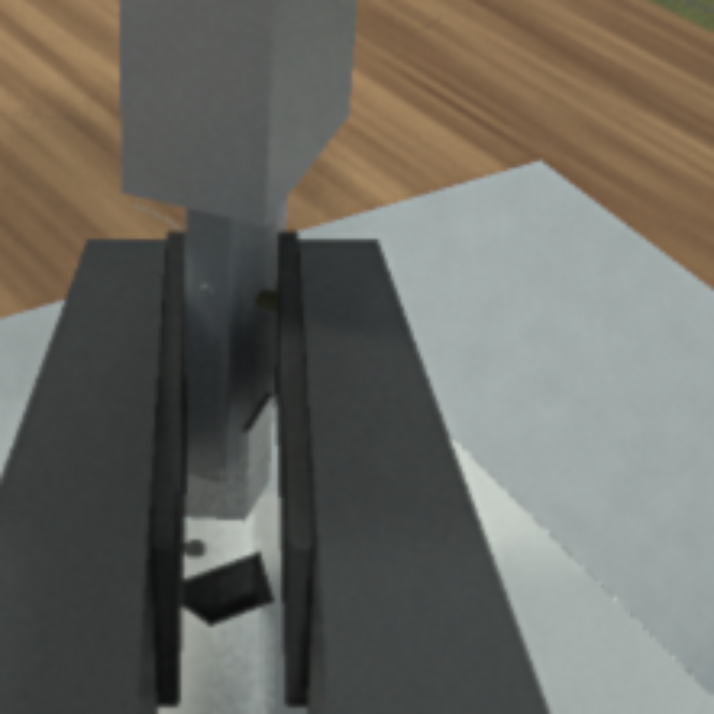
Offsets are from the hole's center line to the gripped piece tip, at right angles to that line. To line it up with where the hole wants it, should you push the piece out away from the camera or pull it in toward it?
Pull in

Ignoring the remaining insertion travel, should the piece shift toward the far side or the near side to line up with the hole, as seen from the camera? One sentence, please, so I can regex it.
It should shift toward the near side.

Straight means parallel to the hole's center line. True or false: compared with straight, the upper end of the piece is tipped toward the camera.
False

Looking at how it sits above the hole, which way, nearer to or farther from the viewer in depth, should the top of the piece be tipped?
Toward the viewer

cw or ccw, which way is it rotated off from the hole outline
ccw

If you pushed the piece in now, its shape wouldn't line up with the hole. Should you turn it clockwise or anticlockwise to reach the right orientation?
Turn it clockwise.

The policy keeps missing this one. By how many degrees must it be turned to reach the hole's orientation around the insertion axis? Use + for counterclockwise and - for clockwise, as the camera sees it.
-39°
